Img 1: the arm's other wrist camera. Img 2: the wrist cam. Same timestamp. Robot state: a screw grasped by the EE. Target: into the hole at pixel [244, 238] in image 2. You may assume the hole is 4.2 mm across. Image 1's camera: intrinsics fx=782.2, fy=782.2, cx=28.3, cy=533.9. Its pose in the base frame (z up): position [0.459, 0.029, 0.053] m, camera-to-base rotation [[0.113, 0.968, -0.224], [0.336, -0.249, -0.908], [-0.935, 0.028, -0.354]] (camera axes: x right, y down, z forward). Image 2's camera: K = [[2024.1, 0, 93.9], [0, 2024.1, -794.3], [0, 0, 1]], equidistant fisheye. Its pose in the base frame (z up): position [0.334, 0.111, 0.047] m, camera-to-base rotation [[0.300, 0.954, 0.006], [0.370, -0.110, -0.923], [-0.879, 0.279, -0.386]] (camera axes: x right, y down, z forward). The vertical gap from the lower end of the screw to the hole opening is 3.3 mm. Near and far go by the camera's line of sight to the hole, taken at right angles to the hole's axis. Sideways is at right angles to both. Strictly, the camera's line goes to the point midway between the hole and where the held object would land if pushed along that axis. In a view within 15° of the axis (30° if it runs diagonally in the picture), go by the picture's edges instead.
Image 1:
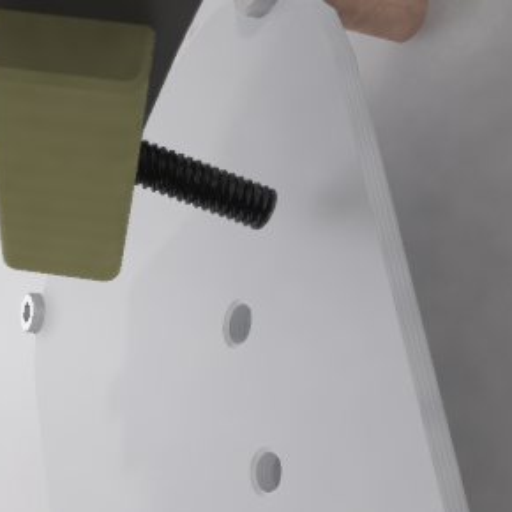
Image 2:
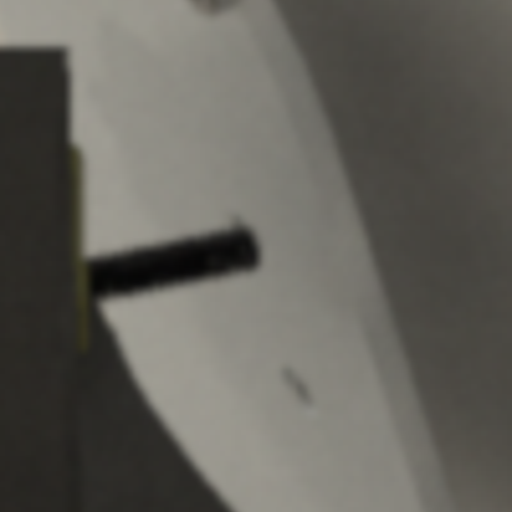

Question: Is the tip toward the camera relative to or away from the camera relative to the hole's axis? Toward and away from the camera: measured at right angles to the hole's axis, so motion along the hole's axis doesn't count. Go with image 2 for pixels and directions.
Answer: Toward

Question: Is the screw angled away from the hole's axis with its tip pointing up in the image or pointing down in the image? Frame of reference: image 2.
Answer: Down

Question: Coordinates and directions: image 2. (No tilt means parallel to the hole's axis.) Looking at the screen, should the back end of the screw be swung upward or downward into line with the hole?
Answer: downward

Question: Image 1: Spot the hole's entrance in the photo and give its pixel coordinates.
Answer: (236, 323)

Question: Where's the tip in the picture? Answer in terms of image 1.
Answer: (266, 210)

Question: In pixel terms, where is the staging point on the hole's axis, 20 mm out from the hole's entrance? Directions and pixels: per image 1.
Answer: (68, 310)

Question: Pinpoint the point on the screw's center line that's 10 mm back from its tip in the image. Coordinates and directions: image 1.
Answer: (172, 174)

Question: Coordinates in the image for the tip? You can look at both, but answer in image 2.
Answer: (251, 247)

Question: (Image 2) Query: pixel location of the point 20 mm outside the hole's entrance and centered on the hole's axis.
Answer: (30, 341)

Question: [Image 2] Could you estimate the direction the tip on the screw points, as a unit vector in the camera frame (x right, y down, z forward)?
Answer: [0.94, -0.02, 0.34]

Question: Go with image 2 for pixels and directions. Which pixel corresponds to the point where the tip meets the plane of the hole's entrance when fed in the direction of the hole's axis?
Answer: (287, 229)

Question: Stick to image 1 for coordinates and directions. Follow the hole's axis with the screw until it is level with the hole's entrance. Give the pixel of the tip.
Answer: (293, 214)
